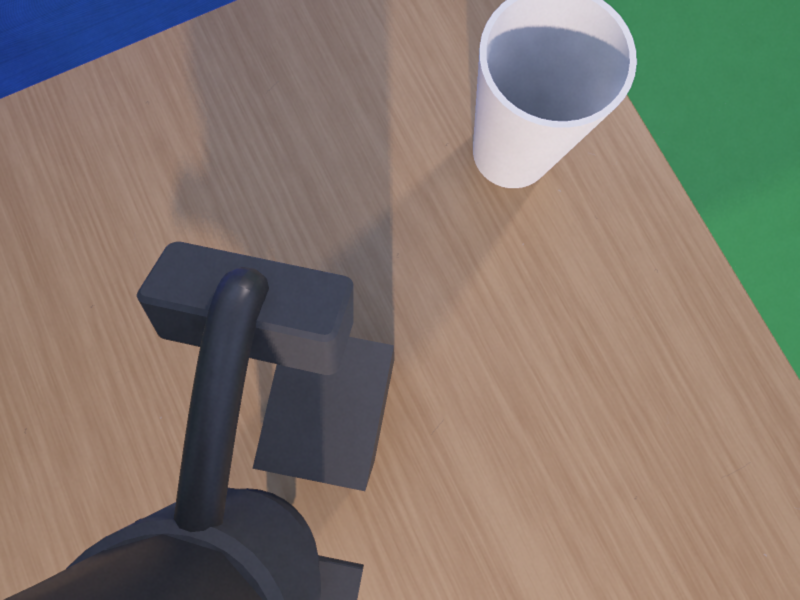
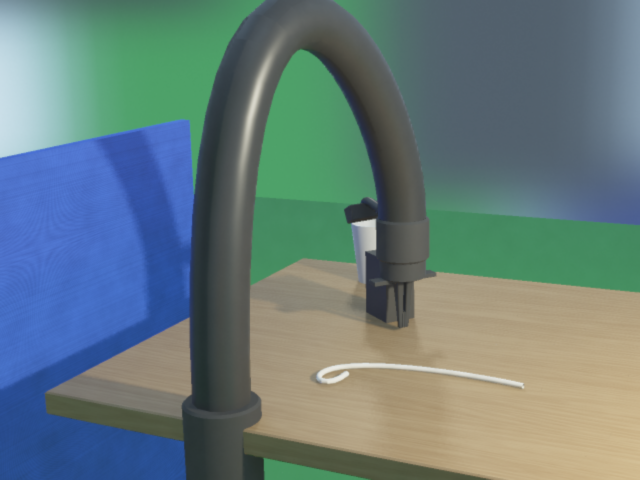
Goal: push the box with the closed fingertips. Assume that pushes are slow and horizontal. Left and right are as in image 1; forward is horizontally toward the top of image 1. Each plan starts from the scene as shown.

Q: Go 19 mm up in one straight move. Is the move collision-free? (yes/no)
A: yes

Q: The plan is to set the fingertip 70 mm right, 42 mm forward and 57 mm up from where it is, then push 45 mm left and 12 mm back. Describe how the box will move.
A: It slides, and turns clockwise by about 40° (seen from above).

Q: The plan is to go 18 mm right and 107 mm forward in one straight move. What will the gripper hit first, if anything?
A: The box

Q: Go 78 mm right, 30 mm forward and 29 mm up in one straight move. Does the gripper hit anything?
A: Yes

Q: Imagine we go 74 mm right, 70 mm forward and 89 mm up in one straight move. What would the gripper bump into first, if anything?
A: The box
